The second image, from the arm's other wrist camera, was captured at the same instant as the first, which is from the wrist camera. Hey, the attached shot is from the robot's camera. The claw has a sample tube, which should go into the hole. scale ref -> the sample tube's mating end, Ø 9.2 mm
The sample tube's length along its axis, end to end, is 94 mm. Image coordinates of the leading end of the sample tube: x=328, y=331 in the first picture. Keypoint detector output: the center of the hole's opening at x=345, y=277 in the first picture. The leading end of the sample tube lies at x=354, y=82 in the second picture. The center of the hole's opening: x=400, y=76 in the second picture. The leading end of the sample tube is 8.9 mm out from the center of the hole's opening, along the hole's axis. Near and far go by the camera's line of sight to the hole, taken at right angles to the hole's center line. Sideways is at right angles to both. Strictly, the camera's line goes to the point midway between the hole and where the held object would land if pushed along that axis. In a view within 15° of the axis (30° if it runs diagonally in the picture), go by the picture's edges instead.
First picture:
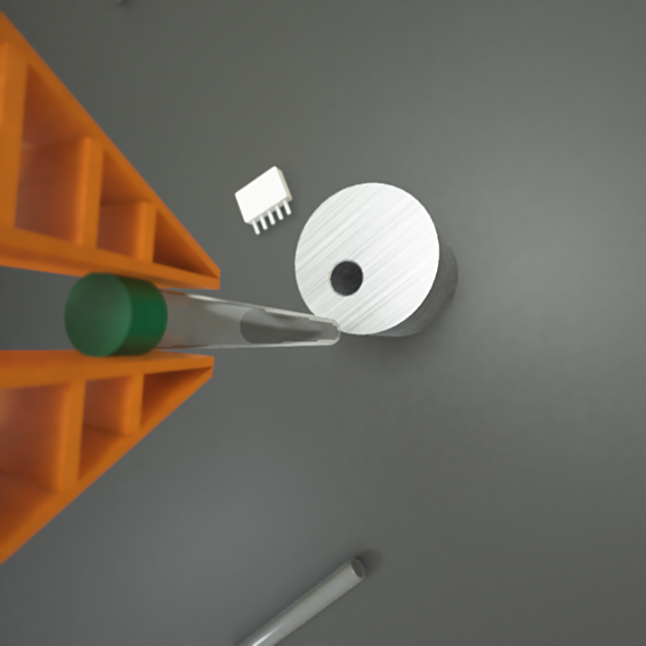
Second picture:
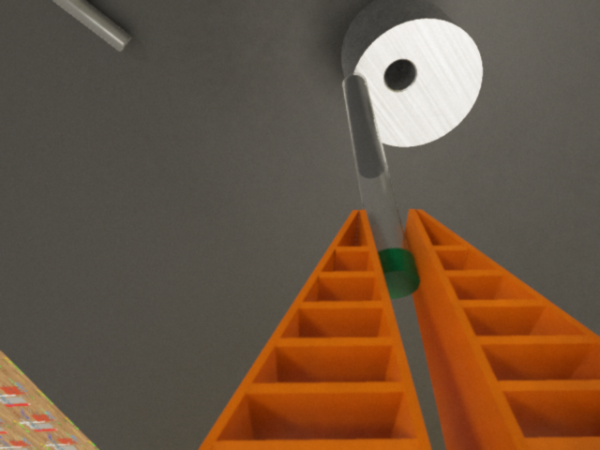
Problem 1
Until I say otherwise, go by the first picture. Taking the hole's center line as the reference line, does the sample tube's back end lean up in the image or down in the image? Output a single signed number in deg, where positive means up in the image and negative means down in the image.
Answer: +1.2
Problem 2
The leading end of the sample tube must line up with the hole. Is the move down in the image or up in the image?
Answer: up
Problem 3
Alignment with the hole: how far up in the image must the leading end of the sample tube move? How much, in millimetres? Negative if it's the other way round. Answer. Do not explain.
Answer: +19.4
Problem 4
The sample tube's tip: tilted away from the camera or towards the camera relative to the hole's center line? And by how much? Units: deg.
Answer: away, 6.5 degrees
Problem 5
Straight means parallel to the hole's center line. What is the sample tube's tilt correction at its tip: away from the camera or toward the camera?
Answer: The tip needs 6.5° toward the camera.
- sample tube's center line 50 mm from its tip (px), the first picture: x=259, y=326
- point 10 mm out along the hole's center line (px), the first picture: x=334, y=273
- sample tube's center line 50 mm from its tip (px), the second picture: x=371, y=164
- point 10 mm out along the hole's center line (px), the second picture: x=405, y=85
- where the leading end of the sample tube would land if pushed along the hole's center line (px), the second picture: x=351, y=74
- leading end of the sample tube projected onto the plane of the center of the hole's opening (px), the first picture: x=339, y=332
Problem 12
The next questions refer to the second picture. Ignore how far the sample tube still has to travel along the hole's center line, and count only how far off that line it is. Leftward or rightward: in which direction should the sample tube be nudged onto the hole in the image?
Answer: Rightward
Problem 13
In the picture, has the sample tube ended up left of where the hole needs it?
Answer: Yes
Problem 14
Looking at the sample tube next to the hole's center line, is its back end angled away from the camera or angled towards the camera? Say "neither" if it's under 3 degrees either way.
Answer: away
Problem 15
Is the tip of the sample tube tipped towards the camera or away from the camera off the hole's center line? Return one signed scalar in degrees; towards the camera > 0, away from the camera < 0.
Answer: +6.0
